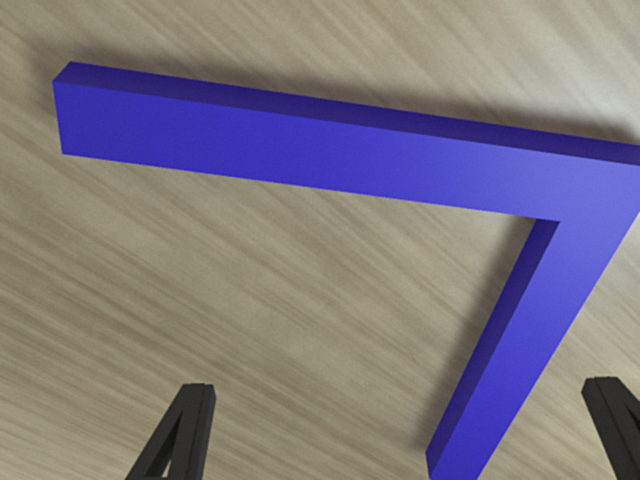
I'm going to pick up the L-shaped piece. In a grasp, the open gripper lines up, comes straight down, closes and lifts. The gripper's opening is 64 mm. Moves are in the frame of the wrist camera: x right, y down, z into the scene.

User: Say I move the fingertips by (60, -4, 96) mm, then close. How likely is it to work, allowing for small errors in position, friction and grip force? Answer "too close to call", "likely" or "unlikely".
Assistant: likely

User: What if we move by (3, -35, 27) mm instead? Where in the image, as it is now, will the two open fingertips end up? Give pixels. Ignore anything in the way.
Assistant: (250, 200) and (541, 192)

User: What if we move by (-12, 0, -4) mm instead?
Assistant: (140, 395) and (520, 389)

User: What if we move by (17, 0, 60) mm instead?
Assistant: (315, 334) and (547, 330)
